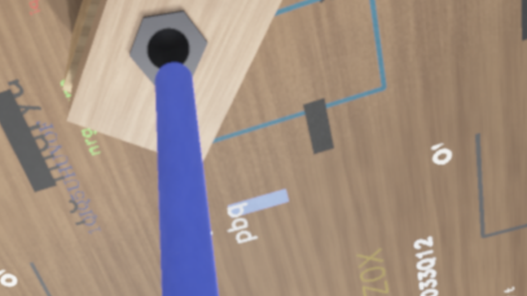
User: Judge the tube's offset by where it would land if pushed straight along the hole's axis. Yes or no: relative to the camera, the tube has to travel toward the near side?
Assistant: No
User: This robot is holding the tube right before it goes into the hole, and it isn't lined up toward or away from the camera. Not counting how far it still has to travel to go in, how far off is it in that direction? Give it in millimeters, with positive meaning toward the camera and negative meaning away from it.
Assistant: +0.6 mm
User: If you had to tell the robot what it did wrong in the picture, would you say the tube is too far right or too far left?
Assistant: I'd say it's too far right.
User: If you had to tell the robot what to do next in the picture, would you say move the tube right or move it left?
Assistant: I'd say move it left.
